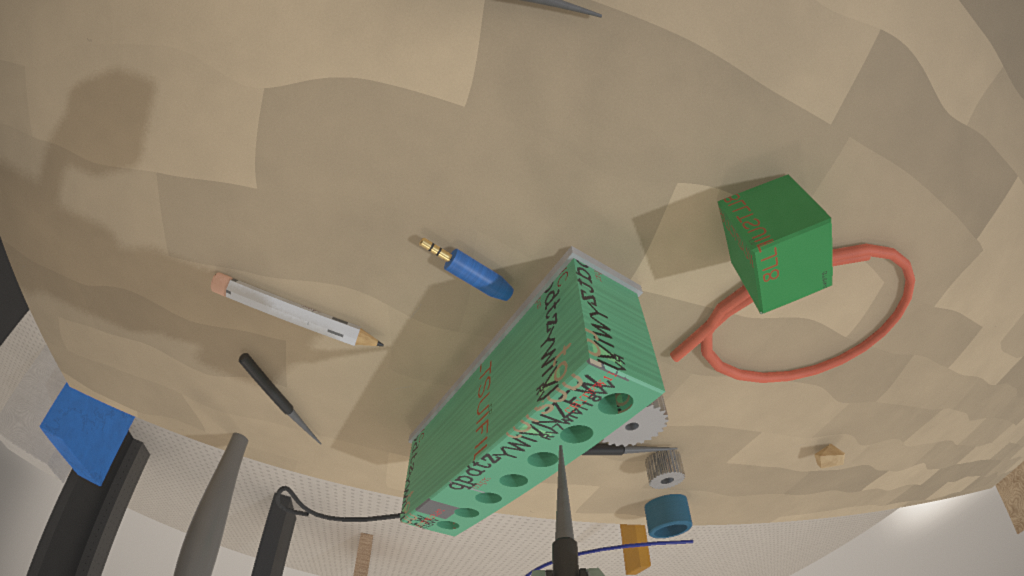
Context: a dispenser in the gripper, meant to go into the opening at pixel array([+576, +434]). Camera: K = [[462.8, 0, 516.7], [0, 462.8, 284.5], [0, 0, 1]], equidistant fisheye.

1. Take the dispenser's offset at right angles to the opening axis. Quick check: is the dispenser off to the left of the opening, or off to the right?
It's off to the left.
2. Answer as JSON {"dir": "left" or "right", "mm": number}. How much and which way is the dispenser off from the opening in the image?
{"dir": "left", "mm": 6.1}
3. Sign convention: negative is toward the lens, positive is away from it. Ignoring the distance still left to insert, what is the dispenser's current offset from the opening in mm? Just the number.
-9.1
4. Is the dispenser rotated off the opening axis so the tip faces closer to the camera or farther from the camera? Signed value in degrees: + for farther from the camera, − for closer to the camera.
7.0
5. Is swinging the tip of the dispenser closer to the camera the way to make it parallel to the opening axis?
yes
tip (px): (560, 445)
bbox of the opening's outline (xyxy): [559, 425, 593, 443]
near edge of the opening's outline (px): (576, 425)
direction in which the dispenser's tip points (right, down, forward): [0.03, -0.52, 0.85]
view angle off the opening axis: 57.4°
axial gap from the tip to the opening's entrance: 9.9 mm
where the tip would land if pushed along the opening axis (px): (558, 422)
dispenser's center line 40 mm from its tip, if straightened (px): (567, 555)
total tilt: 7.1°
